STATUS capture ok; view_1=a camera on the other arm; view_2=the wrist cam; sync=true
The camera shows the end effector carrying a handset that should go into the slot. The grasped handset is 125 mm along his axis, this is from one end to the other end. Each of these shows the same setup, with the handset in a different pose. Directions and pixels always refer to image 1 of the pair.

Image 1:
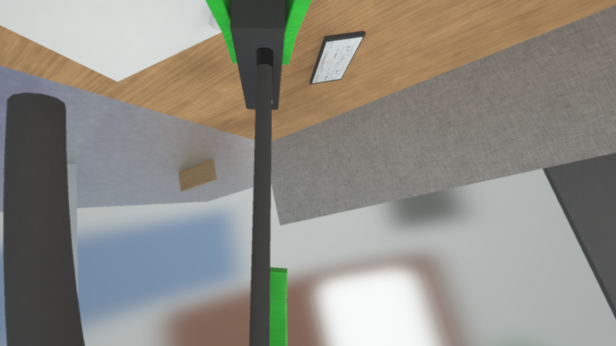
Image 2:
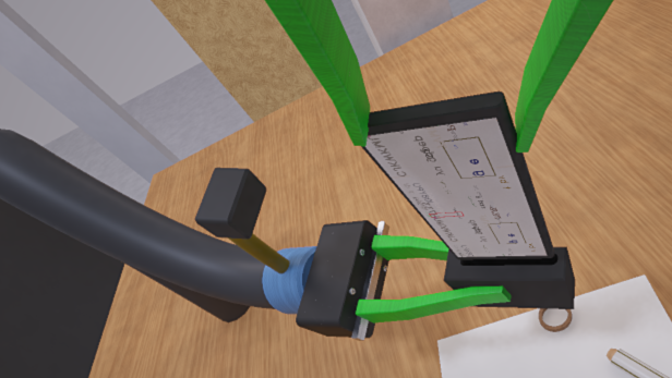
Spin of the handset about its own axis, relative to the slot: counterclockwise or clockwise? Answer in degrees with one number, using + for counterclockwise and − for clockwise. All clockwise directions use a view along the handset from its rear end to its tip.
0

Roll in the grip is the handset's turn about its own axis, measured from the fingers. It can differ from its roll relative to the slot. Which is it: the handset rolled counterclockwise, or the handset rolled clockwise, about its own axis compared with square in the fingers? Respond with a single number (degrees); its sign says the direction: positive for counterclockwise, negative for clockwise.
-8

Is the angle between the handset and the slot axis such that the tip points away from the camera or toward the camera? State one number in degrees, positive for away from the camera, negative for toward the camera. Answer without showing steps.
0

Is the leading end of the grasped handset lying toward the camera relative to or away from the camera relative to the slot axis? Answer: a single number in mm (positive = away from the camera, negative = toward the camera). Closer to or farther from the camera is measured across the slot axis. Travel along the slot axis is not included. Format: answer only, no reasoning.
-0.3

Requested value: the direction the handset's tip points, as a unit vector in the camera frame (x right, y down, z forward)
[0.00, -0.97, 0.24]

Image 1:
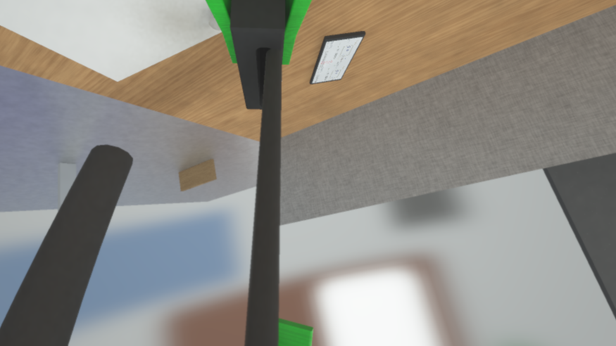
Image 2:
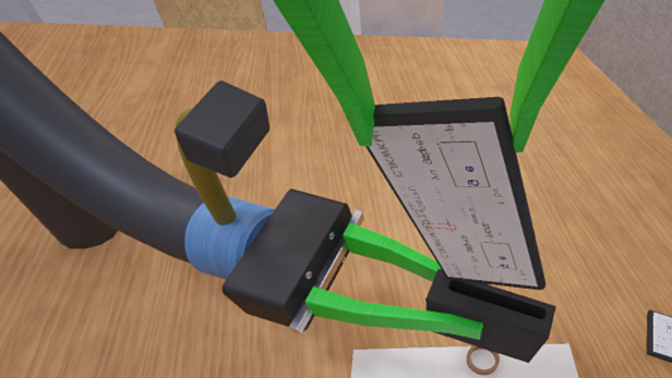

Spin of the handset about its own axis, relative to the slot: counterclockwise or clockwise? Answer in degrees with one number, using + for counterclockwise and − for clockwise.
1

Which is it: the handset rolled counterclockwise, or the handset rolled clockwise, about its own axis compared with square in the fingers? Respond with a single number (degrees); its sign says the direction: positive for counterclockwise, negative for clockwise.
-17

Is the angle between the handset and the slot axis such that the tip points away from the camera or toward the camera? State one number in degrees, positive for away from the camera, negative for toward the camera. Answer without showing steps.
21

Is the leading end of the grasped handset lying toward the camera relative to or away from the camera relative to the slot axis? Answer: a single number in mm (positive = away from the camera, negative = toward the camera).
-5.9

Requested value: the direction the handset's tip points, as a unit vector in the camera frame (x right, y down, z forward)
[0.01, -0.81, 0.58]

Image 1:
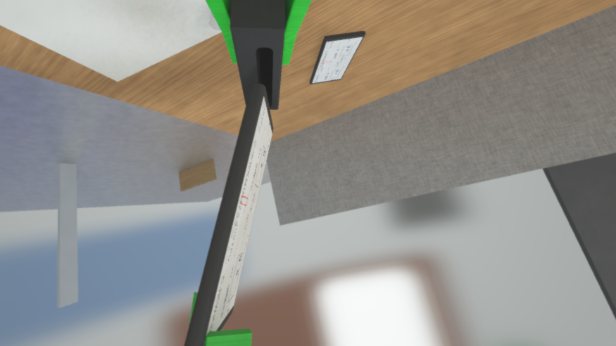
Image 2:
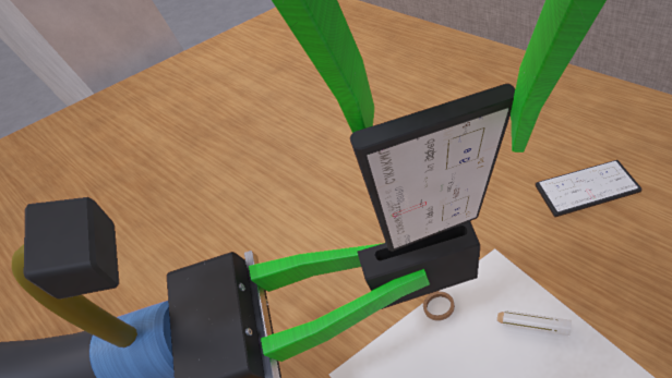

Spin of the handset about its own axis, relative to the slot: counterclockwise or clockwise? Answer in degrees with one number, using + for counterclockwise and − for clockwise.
5

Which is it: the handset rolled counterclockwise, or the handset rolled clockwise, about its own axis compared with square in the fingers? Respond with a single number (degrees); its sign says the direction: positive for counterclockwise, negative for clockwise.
25

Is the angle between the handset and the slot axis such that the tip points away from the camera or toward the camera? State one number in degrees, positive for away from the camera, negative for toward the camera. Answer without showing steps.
-1

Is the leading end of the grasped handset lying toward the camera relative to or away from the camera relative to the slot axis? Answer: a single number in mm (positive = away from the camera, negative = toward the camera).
9.3

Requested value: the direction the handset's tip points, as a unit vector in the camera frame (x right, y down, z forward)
[0.20, -0.95, 0.23]

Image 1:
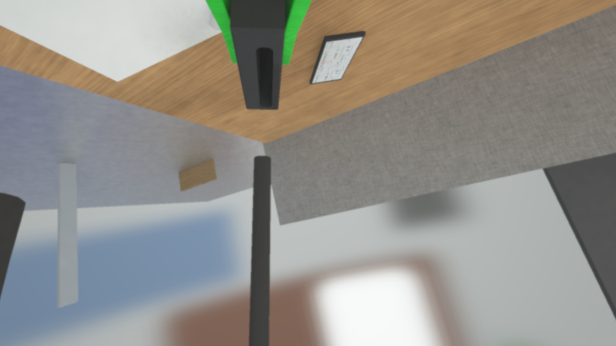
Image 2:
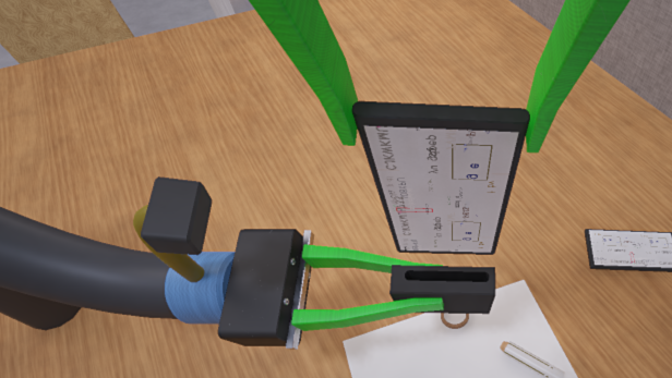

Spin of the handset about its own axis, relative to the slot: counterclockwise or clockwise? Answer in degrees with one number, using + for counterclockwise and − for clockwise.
0

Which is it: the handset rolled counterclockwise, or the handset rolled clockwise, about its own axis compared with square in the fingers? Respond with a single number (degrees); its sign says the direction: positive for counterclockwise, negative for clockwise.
0

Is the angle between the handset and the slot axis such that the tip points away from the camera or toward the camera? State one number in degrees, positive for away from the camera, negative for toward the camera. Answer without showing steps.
0

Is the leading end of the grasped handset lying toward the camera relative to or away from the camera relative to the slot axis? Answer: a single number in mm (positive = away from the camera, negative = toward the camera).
0.0

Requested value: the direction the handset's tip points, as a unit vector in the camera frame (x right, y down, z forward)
[0.00, -0.97, 0.24]

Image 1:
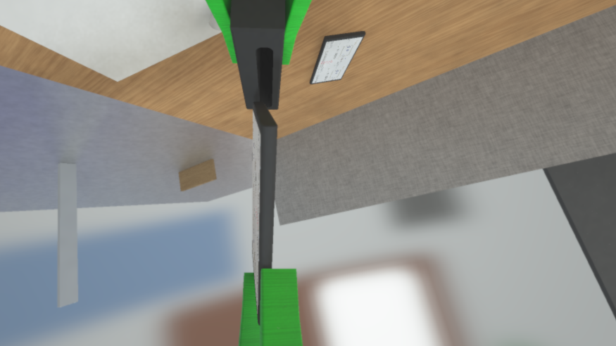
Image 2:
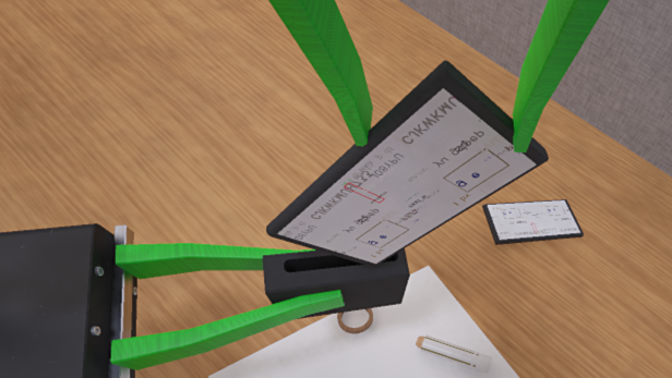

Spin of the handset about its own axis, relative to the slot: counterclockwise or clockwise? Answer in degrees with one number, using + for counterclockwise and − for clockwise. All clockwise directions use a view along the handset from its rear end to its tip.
-7

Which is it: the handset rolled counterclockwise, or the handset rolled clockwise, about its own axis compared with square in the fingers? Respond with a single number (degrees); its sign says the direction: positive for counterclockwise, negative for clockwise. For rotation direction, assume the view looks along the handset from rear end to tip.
11

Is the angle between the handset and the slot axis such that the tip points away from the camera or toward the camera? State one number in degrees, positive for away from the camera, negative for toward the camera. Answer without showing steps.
-35

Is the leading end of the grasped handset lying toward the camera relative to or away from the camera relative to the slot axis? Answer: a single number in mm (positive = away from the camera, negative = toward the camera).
-8.3

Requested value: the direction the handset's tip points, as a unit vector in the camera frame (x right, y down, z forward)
[0.04, -0.93, -0.35]

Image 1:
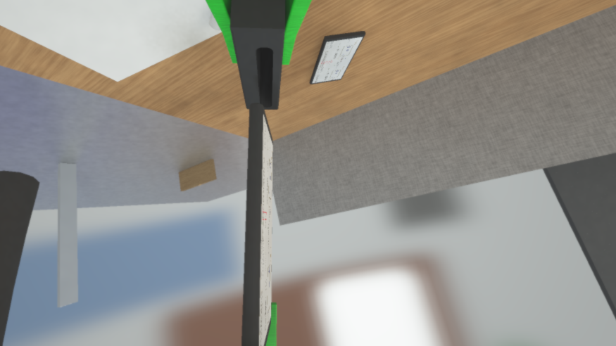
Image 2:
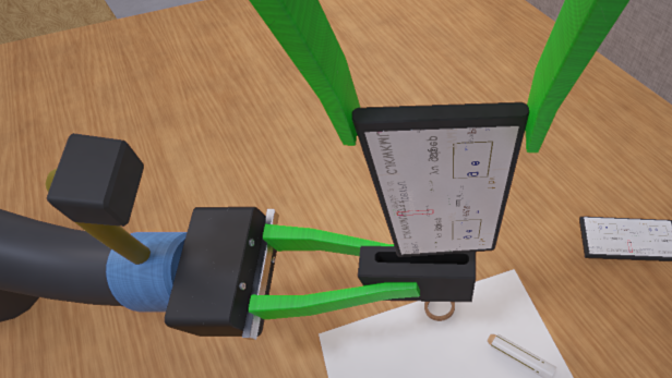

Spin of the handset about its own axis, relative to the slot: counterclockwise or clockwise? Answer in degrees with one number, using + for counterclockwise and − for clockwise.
6

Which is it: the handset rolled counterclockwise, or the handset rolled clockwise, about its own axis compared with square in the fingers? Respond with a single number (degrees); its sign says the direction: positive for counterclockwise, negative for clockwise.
6

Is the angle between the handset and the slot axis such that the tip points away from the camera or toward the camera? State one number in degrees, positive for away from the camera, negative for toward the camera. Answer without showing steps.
0

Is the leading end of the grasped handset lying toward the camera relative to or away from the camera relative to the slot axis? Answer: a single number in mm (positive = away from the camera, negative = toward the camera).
17.7

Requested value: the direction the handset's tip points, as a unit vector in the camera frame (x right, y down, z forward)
[0.00, -0.97, 0.24]
